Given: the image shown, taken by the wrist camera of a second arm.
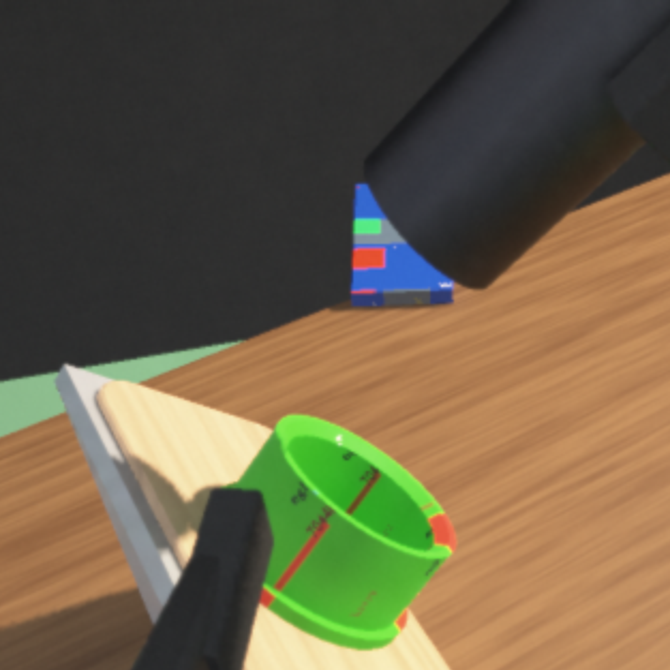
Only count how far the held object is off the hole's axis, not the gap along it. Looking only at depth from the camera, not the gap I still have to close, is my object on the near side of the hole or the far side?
It's on the near side.
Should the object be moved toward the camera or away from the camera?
away from the camera
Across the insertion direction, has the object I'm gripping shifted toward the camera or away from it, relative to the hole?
It has shifted toward the camera.
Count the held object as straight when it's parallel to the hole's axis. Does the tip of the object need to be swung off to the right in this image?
Yes.
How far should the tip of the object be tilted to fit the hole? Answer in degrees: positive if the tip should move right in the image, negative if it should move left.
+10°
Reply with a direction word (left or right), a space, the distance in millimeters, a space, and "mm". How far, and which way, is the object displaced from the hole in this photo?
left 18.2 mm
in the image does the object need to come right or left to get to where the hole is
right
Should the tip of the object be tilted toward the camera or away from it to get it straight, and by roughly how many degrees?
Toward the camera, 13°
